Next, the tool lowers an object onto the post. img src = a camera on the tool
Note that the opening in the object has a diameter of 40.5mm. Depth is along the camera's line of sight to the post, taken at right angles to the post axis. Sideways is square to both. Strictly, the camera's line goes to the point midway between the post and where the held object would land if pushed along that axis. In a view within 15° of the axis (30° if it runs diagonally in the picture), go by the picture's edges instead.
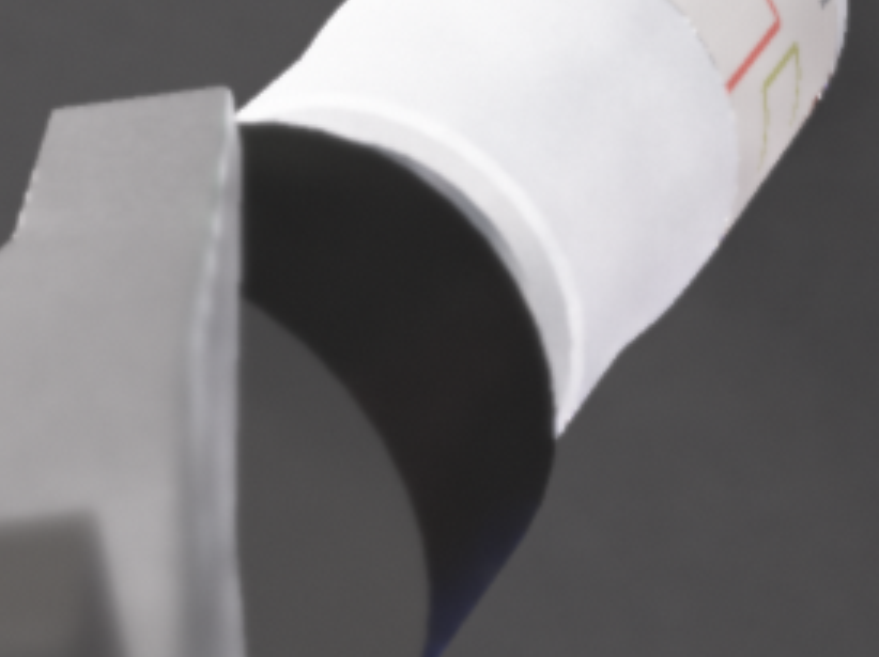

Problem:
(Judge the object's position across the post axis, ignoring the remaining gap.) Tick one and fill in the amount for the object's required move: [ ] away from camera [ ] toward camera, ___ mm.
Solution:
Away from camera, 1.2 mm

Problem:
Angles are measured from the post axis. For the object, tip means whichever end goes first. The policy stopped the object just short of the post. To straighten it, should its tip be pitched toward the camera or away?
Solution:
Its tip should be pitched toward the camera.

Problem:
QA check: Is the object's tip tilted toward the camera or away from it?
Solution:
The tip is tilted 6° away from the camera.
